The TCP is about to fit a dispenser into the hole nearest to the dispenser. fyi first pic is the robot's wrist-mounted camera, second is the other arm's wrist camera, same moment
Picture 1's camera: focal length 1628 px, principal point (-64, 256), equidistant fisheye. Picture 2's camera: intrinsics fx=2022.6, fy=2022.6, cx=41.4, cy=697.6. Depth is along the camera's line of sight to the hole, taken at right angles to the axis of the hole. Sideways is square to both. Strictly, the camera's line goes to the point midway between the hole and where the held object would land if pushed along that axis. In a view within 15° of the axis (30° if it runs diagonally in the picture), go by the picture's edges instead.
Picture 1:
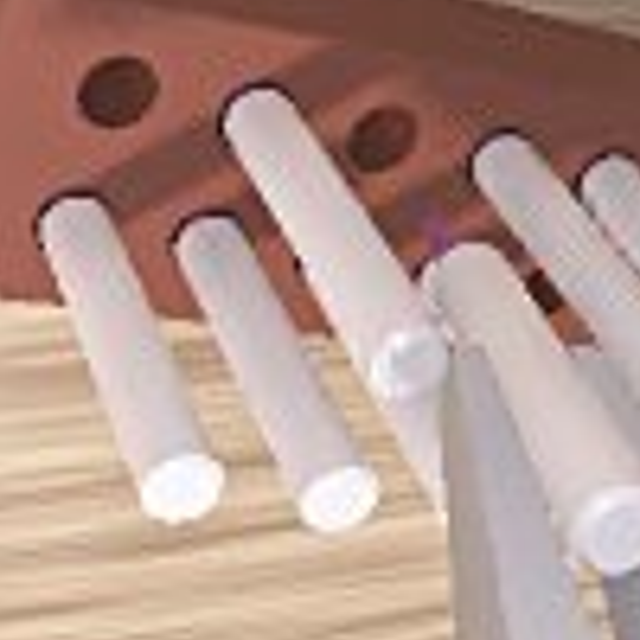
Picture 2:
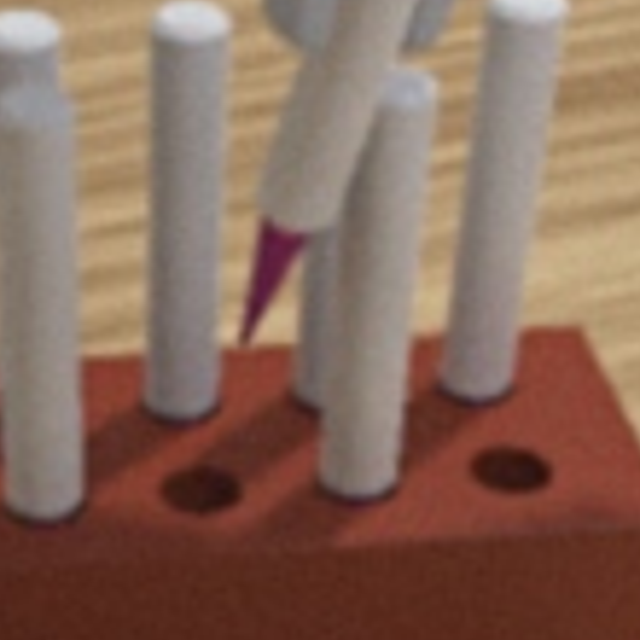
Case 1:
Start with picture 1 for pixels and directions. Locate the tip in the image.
(427, 214)

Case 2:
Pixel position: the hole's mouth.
(383, 139)

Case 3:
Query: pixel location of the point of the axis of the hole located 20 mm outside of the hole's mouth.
(446, 224)

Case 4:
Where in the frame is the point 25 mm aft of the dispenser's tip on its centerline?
(486, 308)

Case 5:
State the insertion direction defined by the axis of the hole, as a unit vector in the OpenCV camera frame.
[-0.16, -0.56, 0.81]

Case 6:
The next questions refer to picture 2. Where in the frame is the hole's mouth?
(200, 491)

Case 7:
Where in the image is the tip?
(243, 342)

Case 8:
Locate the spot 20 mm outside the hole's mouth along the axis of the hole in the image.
(205, 344)

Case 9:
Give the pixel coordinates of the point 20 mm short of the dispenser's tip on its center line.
(298, 191)

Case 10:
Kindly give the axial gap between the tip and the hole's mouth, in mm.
21.0 mm

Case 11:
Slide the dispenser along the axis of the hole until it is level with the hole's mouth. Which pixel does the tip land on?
(236, 496)

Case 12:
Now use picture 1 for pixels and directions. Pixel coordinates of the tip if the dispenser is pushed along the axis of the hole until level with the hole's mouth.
(361, 123)

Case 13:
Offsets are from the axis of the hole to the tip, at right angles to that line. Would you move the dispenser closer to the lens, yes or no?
No

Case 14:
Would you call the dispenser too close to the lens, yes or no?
Yes

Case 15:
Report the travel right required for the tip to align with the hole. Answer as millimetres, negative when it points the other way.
+1.1

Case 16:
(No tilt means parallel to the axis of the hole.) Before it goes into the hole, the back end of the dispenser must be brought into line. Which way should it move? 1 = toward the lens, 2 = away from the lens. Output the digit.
2
